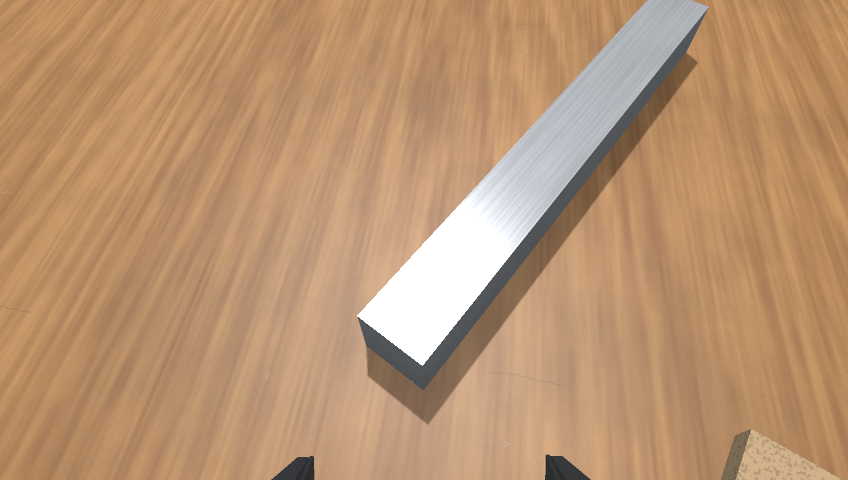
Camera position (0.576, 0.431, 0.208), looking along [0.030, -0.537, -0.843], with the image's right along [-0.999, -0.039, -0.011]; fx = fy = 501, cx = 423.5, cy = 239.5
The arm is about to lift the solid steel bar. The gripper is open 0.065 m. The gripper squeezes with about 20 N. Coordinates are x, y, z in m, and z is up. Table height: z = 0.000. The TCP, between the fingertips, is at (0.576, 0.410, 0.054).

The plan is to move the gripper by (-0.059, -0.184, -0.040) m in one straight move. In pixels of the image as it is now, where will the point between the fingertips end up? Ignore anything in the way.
(549, 117)

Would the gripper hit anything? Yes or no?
Yes
